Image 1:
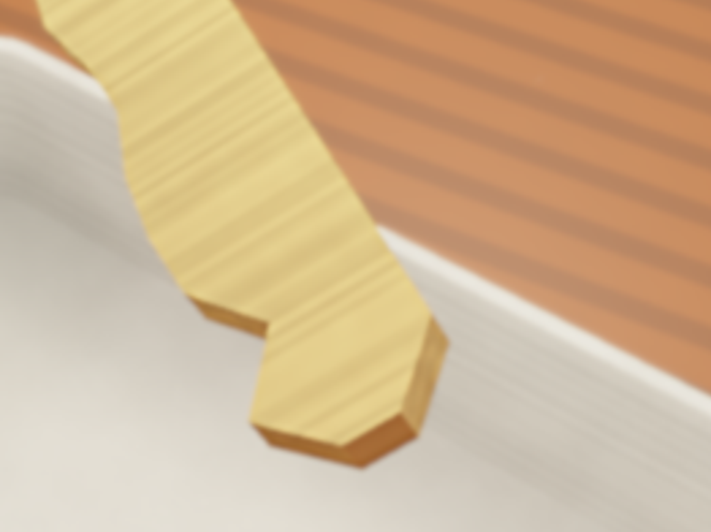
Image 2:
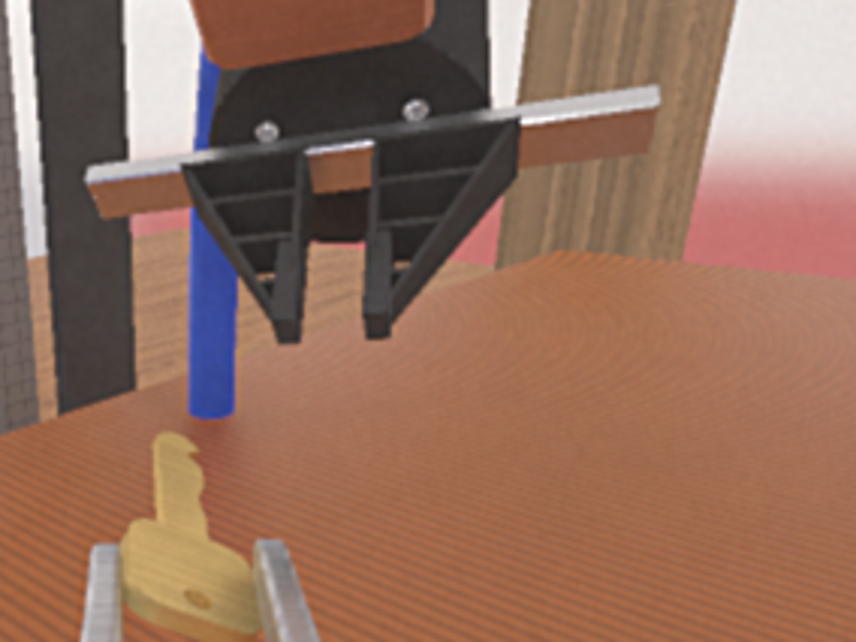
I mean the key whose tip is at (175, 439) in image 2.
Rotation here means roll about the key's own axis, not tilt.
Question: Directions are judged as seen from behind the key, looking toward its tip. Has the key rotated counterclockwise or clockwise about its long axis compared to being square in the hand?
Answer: clockwise
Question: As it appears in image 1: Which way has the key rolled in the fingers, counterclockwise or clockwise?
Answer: counterclockwise
